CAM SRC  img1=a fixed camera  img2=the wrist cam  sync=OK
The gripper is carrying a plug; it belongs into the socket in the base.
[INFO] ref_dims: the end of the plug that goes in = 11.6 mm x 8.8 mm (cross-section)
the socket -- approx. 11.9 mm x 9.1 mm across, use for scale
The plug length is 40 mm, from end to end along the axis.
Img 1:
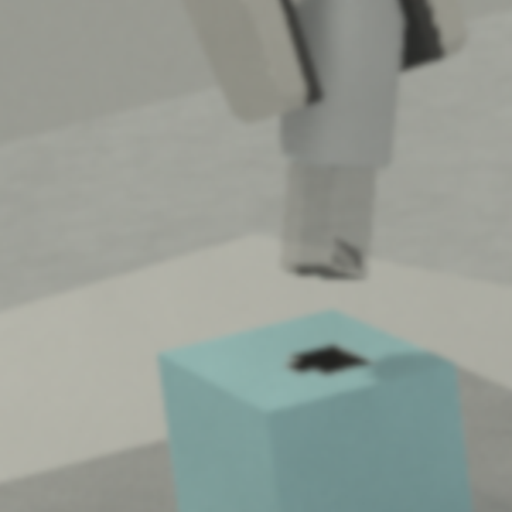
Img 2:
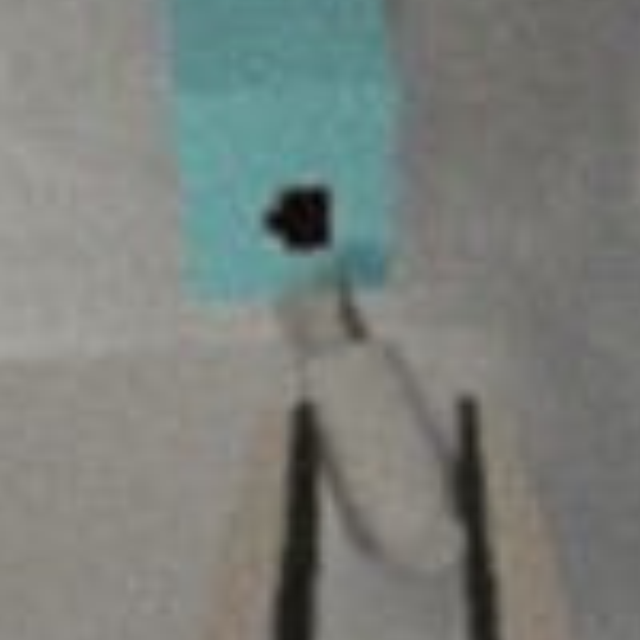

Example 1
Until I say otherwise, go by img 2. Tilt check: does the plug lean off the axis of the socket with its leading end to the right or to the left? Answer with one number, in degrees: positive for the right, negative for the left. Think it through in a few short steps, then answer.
Leading end at (313, 298)
30 mm back along its center line: (392, 478)
If it were straight, that would be at (334, 488)
The difference has a component of 58.6 px to the right
At about 8.78 px/mm, that's 58.6 / 8.78 = 6.7 mm
Its back end leans asin(6.7 / 30) = 13° that way, so its leading end points to the left
Final answer: -13
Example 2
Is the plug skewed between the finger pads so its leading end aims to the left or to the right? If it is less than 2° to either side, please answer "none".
left
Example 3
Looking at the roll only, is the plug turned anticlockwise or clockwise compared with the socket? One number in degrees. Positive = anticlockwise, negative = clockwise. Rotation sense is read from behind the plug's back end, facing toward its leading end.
3
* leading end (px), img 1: (324, 272)
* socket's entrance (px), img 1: (330, 359)
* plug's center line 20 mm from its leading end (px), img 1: (337, 123)
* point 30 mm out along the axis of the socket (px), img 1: (303, 144)
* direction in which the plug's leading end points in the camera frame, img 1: [-0.08, 0.99, 0.12]
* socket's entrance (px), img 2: (306, 219)
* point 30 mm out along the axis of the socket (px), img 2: (325, 391)
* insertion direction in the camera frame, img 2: [-0.11, -0.70, 0.71]
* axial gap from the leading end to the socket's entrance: 12.7 mm
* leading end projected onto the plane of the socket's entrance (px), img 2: (305, 230)
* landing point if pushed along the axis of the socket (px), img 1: (335, 363)
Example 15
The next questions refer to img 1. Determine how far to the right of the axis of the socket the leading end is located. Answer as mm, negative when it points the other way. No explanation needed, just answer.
0.7
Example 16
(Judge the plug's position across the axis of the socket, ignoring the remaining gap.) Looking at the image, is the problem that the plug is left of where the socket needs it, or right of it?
It's right of it.
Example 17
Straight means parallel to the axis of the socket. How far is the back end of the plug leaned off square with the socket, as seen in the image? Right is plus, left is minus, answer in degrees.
12°
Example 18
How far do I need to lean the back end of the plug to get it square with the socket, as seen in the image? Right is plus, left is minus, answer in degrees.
-12°
